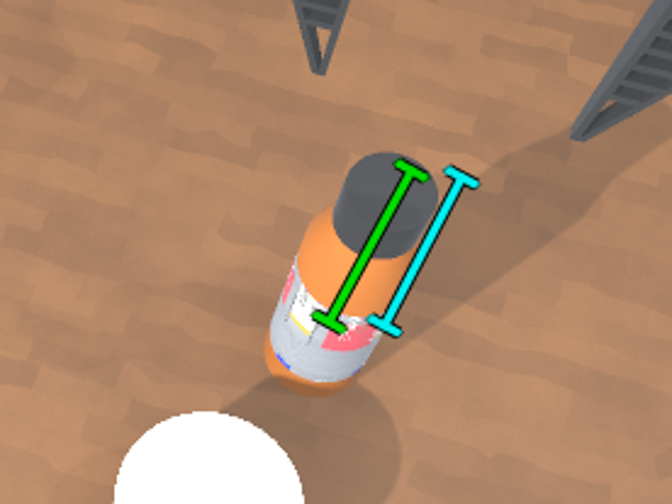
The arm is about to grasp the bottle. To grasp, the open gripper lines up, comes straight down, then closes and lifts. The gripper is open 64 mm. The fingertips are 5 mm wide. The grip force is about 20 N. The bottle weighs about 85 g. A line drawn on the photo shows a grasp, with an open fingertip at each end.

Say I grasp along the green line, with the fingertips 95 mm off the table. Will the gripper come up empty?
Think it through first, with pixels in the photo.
Open fingertips: (329, 322) and (411, 170)
Way in: clear.
The fingers overlap it by 22 mm from their tips.
Width at the pads: 30 mm
Once gripped, the pads press on it about 10° from head-on.
Weight: about 85 g
Center of mass: (342, 290), 2 mm horizontally from the middle of where it's gripped
The pads can hold that.
Answer: No.
